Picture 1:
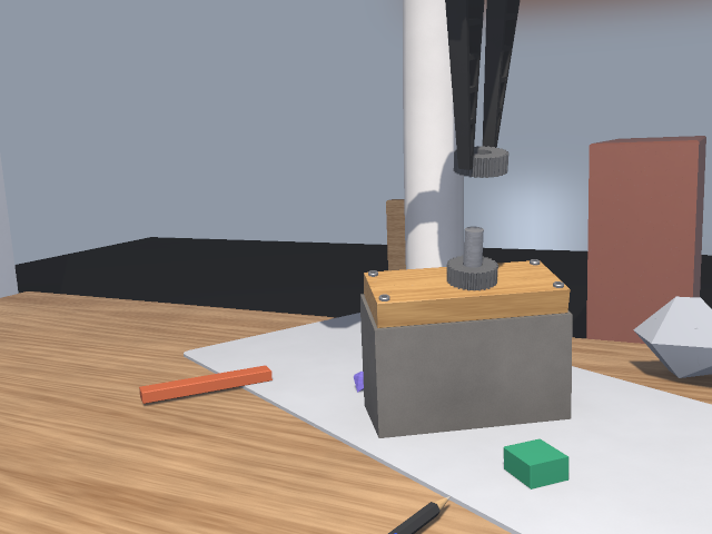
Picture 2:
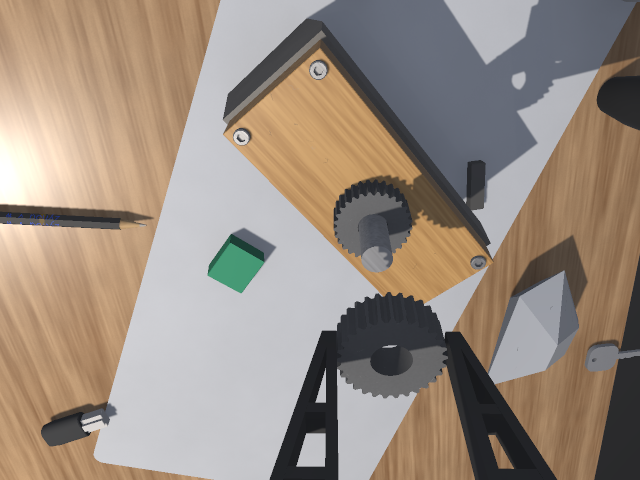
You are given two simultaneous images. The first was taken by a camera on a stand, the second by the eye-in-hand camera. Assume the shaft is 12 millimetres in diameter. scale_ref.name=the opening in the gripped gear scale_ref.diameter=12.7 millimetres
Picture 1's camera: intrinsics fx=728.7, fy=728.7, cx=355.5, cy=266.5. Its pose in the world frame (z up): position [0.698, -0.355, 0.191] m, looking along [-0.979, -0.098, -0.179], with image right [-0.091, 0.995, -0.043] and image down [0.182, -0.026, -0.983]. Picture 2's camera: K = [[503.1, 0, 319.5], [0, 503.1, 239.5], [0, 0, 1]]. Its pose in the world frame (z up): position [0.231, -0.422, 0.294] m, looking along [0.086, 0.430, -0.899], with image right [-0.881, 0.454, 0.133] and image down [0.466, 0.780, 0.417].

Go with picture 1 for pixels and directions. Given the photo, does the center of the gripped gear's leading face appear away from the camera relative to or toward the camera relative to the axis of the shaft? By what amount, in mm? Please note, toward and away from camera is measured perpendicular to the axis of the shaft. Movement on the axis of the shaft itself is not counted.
0 mm

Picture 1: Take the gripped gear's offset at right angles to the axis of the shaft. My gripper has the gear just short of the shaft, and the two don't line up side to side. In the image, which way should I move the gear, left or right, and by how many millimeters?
Left, 2 mm
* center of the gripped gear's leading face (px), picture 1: (480, 171)
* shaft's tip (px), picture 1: (474, 229)
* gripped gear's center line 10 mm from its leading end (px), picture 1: (481, 155)
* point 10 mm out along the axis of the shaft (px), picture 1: (474, 214)
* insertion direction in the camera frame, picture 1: [0.01, 0.93, 0.37]
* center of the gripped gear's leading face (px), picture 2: (388, 333)
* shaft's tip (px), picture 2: (377, 259)
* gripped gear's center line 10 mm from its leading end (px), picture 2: (390, 356)
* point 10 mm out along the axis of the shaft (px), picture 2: (379, 275)
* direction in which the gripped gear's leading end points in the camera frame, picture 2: [0.03, -0.54, 0.84]
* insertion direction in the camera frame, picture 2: [0.02, -0.54, 0.84]
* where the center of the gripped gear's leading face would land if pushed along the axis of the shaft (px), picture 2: (378, 263)
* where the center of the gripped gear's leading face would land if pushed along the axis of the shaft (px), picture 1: (477, 229)

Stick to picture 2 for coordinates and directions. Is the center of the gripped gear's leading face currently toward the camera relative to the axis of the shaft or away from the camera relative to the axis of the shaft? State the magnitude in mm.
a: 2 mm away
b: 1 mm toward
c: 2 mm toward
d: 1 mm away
a
